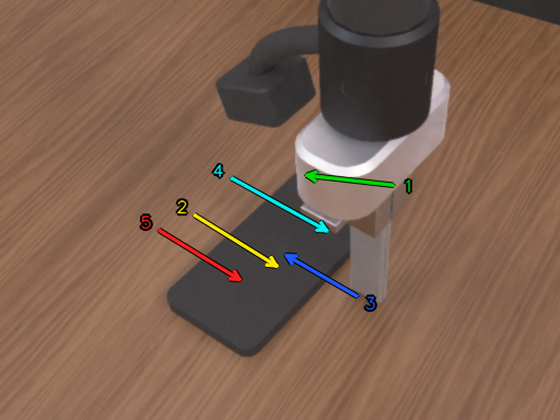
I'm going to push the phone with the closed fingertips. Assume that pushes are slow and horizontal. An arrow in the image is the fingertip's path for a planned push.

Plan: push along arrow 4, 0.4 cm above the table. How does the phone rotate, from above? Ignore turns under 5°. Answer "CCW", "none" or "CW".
CW
